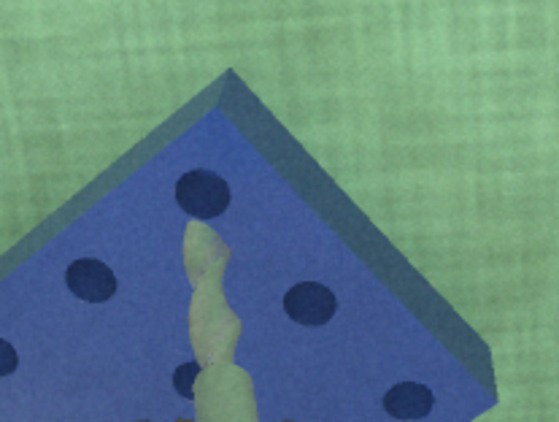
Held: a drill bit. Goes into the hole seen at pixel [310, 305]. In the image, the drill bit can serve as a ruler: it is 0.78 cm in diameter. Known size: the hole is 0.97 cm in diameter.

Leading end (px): (205, 236)
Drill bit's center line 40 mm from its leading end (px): (224, 394)
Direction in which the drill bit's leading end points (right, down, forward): [-0.21, -0.38, 0.90]
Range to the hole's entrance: 20.0 cm
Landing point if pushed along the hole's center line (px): (217, 194)

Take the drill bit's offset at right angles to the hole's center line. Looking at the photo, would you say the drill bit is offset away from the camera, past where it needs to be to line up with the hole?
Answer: No

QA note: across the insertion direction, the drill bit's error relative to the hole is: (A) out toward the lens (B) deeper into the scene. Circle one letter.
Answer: A

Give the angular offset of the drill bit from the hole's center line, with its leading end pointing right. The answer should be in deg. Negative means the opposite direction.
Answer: -11

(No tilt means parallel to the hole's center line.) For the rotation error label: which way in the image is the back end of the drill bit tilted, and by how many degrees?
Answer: Right, 11°

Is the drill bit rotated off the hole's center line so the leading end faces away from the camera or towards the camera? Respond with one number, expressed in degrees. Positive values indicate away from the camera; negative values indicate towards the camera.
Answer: -1
